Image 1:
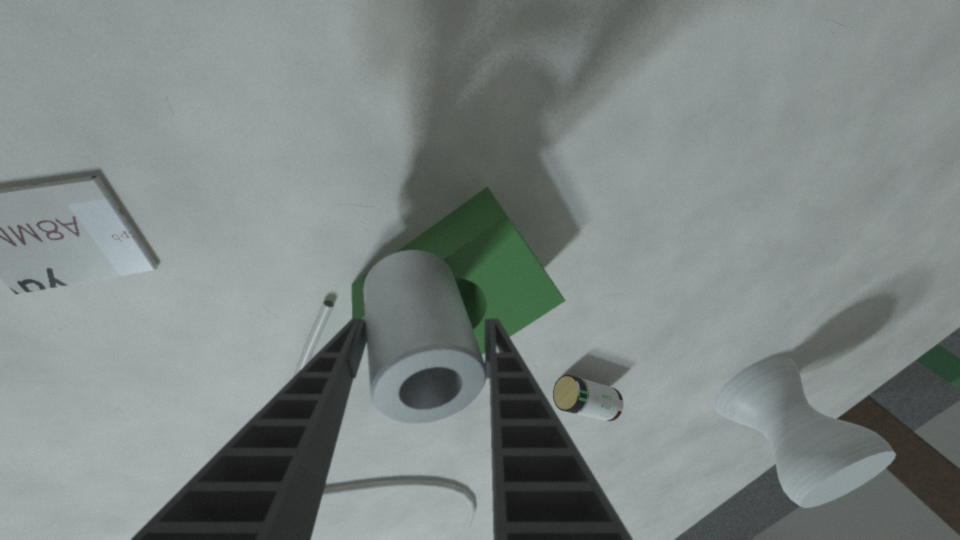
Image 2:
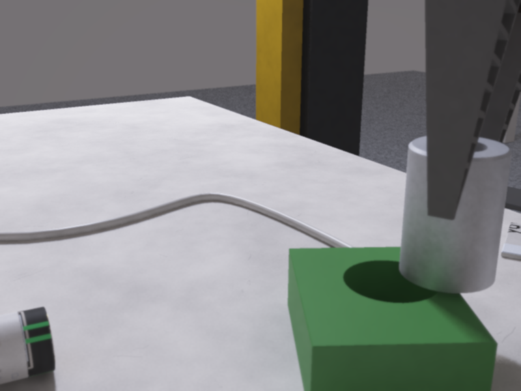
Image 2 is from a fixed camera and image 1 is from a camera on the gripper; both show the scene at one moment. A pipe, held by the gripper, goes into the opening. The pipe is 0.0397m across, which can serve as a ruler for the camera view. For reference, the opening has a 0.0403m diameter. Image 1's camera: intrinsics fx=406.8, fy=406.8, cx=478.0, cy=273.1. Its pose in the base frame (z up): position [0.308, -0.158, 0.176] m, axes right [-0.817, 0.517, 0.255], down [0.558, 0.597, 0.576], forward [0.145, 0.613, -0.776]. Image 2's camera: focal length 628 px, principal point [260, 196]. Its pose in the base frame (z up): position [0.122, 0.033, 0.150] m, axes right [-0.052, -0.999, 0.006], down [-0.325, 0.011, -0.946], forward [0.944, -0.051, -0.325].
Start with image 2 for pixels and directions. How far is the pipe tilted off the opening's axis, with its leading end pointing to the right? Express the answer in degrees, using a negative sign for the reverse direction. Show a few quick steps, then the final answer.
Leading end at [446, 271]
20 mm back along its center line: [450, 228]
If it were straight, that would be at [451, 228]
The difference has a component of 0.4 px to the left
At about 2.49 px/mm, that's 0.4 / 2.49 = 0.2 mm
Its back end leans asin(0.2 / 20) = 1° that way, so its leading end points to the right
=> 1
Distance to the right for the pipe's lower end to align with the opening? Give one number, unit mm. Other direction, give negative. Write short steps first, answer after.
Leading end at [446, 271], opening at [390, 280]
Gap along the axis ≈ 1.9 mm
Pushed straight in, it lands at [445, 275]
Its miss has a component of 54.3 px to the right
Scale that way ≈ 2.42 px/mm
Offset = 54.3 / 2.42 = 22.4 mm
=> -22.4
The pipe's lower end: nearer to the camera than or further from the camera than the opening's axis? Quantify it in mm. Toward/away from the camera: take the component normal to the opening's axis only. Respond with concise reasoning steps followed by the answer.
Image 2: leading end at [446, 271], opening at [390, 280]
Image 1: leading end at [410, 288], opening at [446, 311]
Let g be the gap along the axis, d the offset away from image 2's camera, and s the offset to the right in image 2
s ≈ 22.4 mm
In image 2 it looks 6.0 mm out along the axis: 0.9 g + 0.44 d - 0.02 s = 6.0
In image 1 it looks -12.4 mm across the axis (right is positive): -1.0 d - 0.07 s = -12.4
Solving: g = 1.9 mm, d = 10.8 mm
=> Further, 10.8 mm
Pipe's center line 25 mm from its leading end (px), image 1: [418, 326]
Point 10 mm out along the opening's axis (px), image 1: [450, 325]
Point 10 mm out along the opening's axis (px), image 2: [392, 258]
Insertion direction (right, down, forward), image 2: [-0.01, 0.95, 0.32]
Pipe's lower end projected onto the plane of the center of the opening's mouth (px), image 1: [409, 285]
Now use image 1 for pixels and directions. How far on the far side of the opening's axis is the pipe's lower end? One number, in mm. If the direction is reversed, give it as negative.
-21.0
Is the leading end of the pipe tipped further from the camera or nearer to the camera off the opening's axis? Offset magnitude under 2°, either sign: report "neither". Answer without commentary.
neither
